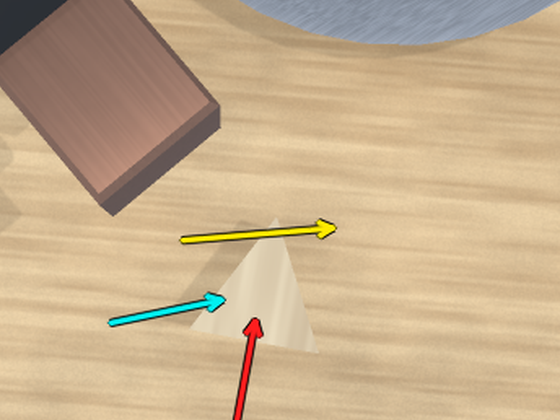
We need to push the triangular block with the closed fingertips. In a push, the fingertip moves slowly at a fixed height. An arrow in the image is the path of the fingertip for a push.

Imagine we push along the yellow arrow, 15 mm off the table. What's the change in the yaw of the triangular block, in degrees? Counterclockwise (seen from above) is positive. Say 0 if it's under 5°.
-36
